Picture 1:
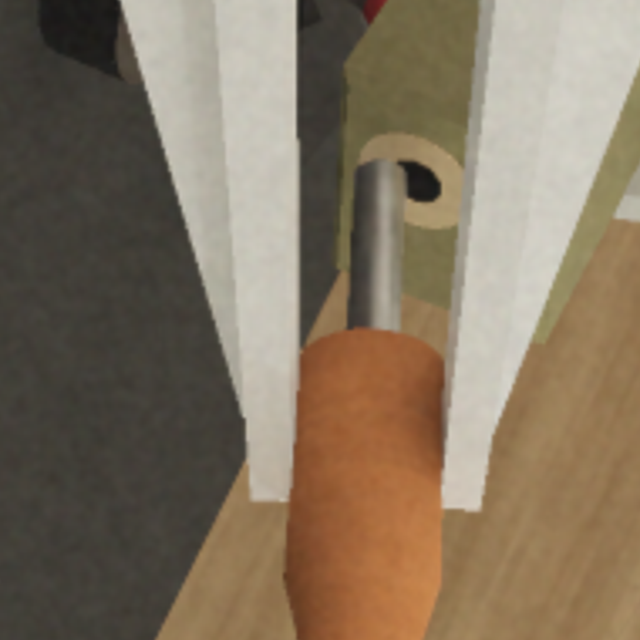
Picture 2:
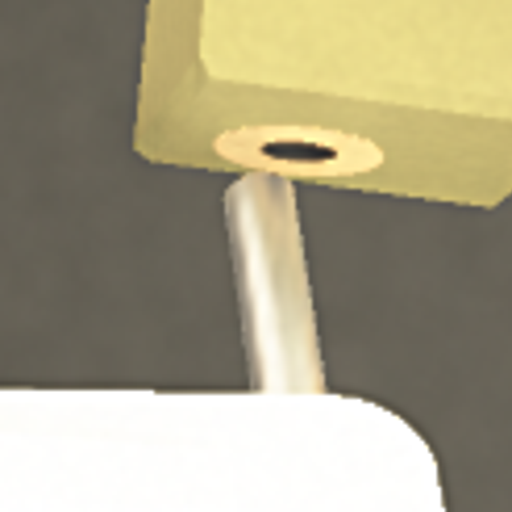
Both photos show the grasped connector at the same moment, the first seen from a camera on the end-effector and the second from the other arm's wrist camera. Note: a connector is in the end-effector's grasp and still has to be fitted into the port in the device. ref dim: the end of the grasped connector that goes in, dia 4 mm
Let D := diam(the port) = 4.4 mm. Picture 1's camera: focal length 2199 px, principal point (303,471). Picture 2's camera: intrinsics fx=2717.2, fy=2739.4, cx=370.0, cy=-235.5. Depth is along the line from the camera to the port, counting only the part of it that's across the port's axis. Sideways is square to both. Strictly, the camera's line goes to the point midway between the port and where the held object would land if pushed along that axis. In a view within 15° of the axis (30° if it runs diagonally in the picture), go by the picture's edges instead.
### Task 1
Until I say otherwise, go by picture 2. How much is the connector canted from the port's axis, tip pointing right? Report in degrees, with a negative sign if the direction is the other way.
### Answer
-11
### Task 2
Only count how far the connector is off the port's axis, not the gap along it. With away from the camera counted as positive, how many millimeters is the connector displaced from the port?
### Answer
1.9 mm
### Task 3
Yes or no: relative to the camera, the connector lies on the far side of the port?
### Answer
Yes
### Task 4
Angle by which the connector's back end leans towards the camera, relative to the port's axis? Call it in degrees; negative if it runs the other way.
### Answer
21
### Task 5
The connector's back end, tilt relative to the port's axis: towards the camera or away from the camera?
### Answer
towards
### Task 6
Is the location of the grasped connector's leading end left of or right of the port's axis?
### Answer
left
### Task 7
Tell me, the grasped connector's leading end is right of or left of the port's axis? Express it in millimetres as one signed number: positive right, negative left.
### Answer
-2.2
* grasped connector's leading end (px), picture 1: (380,169)
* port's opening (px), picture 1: (415,181)
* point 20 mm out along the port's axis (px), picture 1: (304,360)
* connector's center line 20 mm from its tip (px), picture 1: (370,392)
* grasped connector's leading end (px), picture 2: (257,186)
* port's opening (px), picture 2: (298,151)
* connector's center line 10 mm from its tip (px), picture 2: (280,337)
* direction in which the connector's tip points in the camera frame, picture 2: [-0.15, -0.71, 0.69]
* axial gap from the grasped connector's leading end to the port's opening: 1.7 mm
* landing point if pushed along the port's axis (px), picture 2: (259,157)
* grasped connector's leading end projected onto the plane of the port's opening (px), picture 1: (389,155)
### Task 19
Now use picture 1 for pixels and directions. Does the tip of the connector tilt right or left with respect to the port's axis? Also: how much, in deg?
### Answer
24° left
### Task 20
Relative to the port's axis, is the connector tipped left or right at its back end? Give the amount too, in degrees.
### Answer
24° right
